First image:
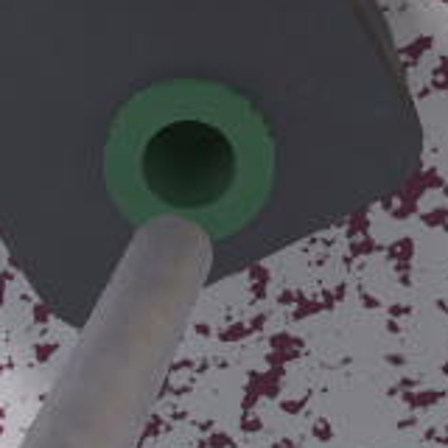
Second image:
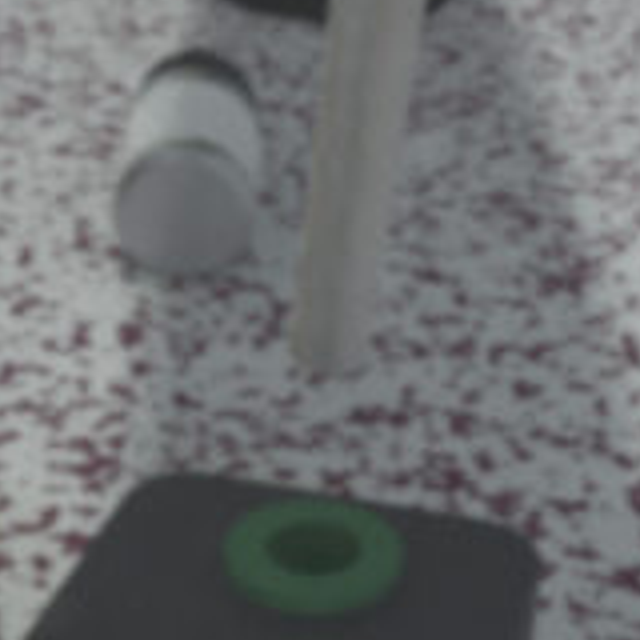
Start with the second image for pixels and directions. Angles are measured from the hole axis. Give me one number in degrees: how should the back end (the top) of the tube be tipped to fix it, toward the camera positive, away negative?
-7°

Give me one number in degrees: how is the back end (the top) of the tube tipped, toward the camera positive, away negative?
+7°

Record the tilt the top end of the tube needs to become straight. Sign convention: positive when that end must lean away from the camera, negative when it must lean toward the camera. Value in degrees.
7°

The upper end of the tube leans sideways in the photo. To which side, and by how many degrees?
Right, 5°

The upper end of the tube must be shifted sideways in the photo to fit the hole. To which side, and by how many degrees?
Left, 5°

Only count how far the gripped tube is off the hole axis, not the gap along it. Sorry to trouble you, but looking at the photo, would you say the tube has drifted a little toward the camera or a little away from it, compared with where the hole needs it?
toward

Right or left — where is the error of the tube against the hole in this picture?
Right

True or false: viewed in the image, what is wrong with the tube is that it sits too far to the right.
True
